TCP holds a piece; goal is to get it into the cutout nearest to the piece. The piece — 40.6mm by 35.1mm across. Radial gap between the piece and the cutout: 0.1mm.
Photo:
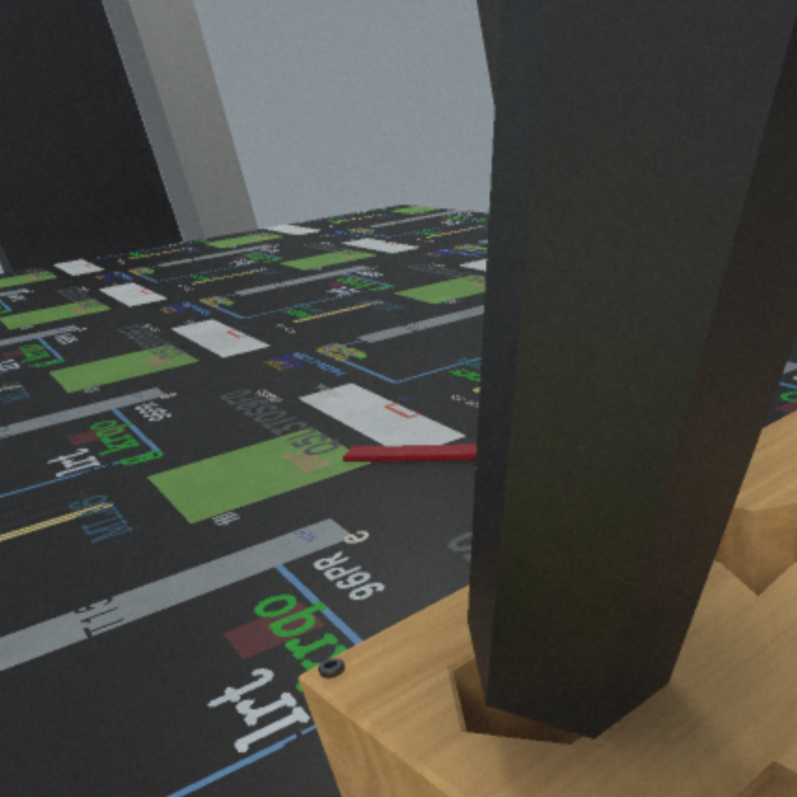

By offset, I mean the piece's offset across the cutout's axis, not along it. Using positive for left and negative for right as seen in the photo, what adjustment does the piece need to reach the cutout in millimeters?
+5 mm

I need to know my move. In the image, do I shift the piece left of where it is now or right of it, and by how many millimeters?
Left of it, 5 mm

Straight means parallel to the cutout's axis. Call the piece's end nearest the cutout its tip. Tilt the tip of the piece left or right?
Right

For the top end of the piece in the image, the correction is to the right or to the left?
left

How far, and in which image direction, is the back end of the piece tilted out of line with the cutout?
11° to the right

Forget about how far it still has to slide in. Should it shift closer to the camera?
No

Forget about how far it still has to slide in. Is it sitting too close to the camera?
Yes

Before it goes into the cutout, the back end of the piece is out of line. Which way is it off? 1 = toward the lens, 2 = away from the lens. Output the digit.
1

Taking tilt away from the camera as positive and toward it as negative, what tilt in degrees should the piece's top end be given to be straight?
+15°
